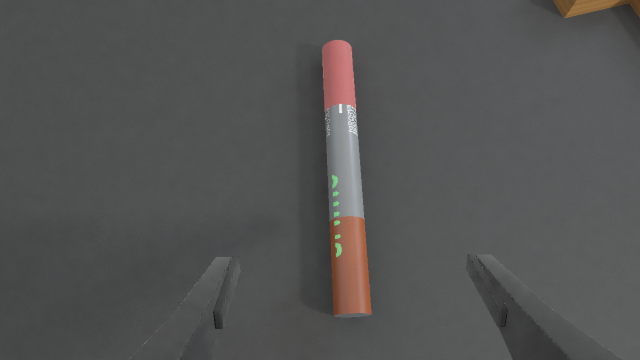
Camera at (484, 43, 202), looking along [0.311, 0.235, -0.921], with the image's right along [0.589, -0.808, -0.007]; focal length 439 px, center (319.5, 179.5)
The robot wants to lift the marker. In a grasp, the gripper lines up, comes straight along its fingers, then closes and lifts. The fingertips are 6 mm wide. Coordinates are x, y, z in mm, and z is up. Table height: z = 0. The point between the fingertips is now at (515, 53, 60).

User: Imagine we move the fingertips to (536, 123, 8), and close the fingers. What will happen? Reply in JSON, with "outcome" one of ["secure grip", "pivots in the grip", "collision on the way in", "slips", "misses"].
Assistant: {"outcome": "collision on the way in"}
